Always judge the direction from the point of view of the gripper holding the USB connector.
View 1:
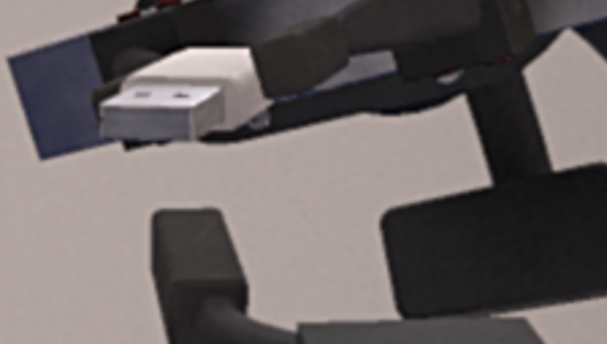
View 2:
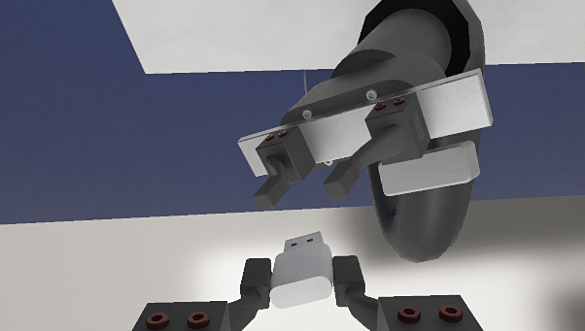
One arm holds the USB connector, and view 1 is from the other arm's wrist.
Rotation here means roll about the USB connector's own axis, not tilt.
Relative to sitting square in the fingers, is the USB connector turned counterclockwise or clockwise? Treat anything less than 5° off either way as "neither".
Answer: counterclockwise
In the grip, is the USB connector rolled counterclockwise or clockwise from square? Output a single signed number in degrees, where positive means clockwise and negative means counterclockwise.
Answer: -16
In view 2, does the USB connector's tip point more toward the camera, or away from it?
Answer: away
